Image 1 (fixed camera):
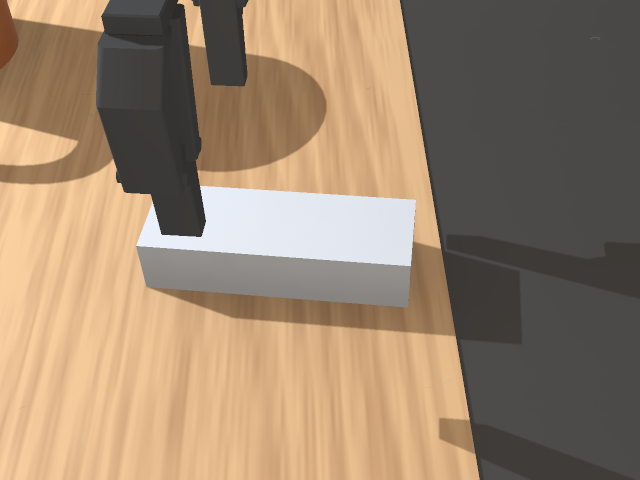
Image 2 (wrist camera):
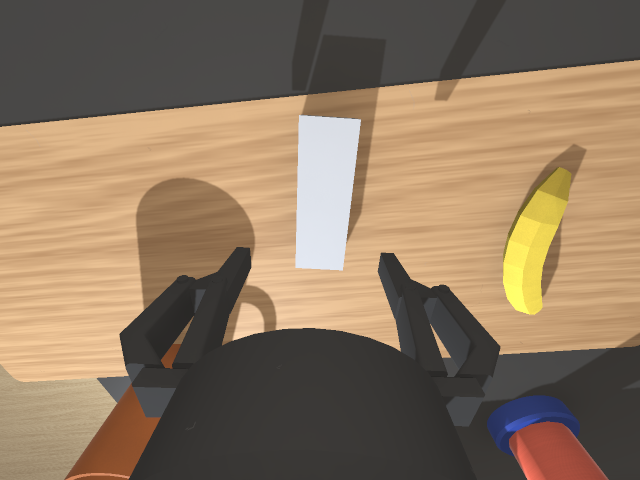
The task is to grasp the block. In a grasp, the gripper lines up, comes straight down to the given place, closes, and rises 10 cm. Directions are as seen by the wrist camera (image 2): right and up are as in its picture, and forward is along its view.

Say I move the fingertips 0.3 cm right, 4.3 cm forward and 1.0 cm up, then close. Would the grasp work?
Yes.

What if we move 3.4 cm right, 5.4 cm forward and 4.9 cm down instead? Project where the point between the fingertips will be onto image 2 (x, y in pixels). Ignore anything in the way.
(359, 317)

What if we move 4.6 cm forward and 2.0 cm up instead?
(316, 228)
